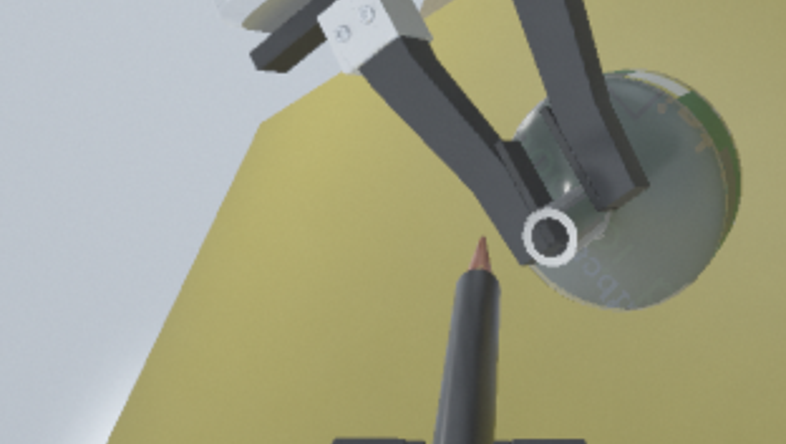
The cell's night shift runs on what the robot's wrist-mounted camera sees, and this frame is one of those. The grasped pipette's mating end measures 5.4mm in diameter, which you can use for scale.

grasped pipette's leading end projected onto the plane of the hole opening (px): x=513, y=219
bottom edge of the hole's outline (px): x=550, y=257
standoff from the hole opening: 0.0172 m
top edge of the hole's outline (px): x=550, y=217
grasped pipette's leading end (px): x=482, y=238
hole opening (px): x=550, y=237

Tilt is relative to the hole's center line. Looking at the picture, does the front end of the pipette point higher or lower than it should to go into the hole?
higher

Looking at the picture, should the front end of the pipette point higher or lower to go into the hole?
lower

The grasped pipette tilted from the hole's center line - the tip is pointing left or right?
left

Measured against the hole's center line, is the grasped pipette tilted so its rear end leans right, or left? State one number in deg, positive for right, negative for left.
19

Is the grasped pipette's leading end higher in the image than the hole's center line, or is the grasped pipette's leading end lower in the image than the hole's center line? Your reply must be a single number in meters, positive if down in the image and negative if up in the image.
-0.0029

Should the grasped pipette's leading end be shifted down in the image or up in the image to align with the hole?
down
